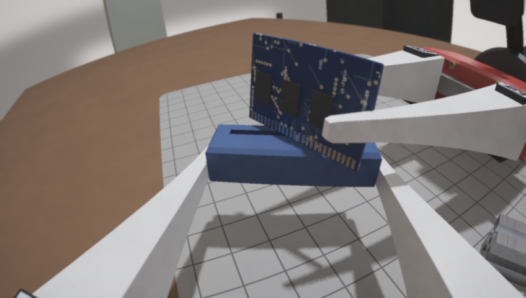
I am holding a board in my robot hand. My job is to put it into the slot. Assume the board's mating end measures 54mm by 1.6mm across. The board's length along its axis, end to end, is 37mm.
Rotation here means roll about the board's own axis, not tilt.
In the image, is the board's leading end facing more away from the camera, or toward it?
away

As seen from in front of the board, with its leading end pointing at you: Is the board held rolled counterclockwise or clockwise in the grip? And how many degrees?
26° clockwise

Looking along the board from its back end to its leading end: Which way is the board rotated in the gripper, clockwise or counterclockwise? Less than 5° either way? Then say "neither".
counterclockwise
